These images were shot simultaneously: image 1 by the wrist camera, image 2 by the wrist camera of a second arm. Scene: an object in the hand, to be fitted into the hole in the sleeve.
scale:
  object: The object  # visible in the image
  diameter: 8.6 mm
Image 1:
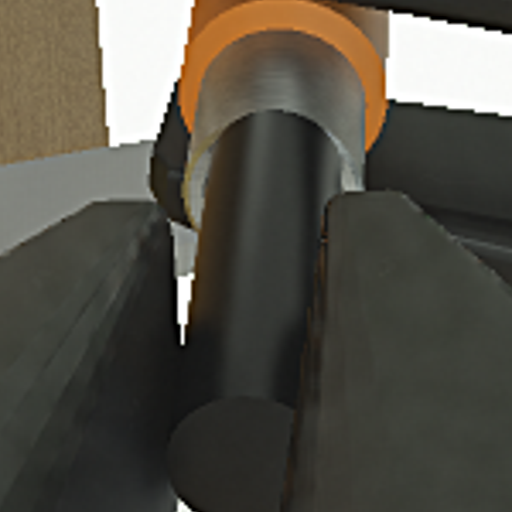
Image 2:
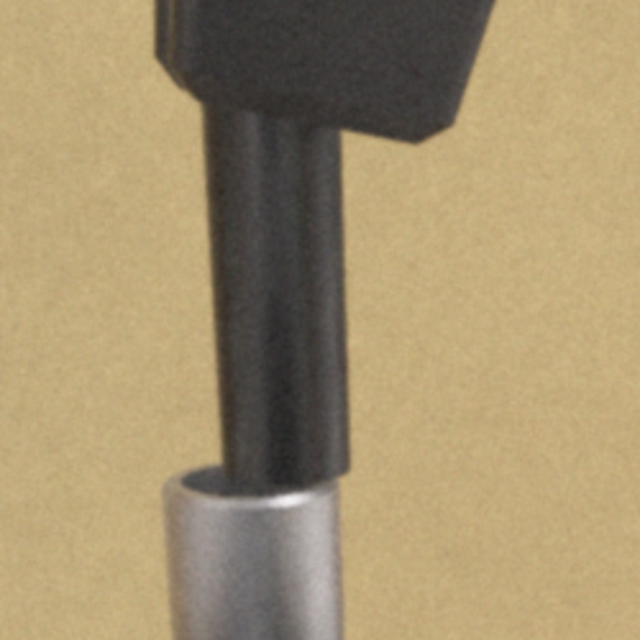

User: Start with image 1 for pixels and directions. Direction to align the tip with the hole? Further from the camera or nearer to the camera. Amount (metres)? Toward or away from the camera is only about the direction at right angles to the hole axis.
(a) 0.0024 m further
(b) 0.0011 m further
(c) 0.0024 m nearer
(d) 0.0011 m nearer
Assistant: a
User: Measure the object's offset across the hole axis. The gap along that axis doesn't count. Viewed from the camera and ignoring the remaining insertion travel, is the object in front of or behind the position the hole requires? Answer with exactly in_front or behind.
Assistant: in_front
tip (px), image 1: (275,169)
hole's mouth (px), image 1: (273,197)
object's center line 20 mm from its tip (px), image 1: (260,330)
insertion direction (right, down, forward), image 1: [-0.04, -0.53, 0.85]
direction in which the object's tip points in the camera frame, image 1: [-0.04, -0.53, 0.85]
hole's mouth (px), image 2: (250,479)
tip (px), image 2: (286,469)
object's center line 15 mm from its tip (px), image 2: (276,232)
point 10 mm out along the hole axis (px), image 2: (242,324)
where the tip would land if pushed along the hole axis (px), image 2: (287,478)
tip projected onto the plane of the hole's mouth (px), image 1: (276,164)
